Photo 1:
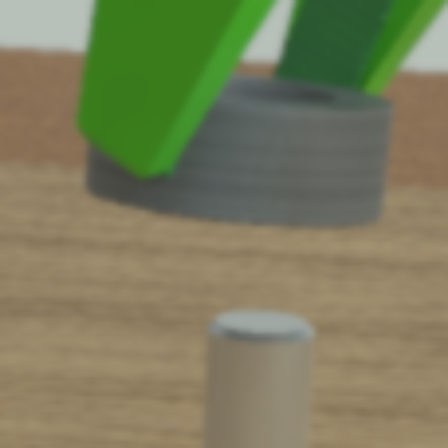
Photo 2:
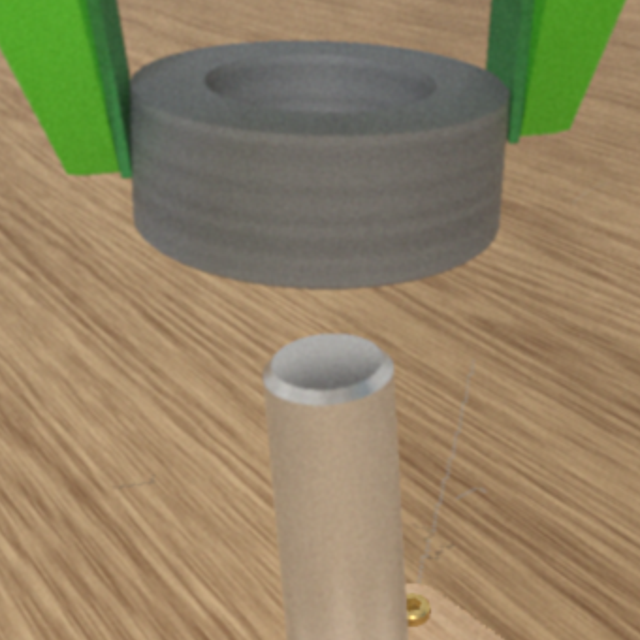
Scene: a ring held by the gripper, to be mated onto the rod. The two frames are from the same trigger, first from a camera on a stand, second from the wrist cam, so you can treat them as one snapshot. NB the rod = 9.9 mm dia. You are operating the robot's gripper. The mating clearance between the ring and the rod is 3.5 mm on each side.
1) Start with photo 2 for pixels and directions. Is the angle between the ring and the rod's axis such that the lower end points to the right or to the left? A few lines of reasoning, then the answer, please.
Lower end at [316, 213]
10 mm back along its center line: [320, 86]
If it were straight, that would be at [307, 86]
The difference has a component of 12.9 px to the right
At about 13.65 px/mm, that's 12.9 / 13.65 = 0.9 mm
Its upper end leans asin(0.9 / 10) = 5° that way, so its lower end points to the left
=> left
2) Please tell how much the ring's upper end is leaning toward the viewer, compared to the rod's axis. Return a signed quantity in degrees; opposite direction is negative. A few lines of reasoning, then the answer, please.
If it were straight, the ring would be seen about 68° from end-on
It's seen about 69° from end-on
Its upper end leans 69 - 68 = 1° away from the viewer, so its lower end points toward the viewer
=> -1
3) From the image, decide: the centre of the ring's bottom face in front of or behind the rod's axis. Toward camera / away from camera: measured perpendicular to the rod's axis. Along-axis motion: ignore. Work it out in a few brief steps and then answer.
Photo 2: lower end at [316, 213], rod at [327, 360]
Photo 1: lower end at [233, 203], rod at [261, 321]
Let g be the gap along the axis, d the offset away from photo 2's camera, and s the offset to the right in photo 2
s ≈ 0.0 mm
In photo 2 it looks 10.9 mm out along the axis: 0.87 g + 0.49 d = 10.9
In photo 1 it looks -3.2 mm across the axis (right is positive): -0.83 d + 0.56 s = -3.2
Solving: g = 10.4 mm, d = 3.9 mm
=> behind
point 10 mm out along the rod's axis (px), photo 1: [267, 213]
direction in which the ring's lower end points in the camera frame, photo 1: [-0.09, 0.97, 0.23]
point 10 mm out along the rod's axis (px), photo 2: [318, 237]
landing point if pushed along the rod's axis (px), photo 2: [325, 335]
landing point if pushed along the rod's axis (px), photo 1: [227, 313]
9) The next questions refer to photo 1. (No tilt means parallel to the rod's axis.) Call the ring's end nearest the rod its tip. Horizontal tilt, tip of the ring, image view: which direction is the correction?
Right
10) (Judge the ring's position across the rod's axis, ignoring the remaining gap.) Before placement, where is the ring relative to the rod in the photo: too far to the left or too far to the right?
It's too far to the left.
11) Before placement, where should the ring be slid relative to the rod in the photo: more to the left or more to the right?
It should be slid more to the right.
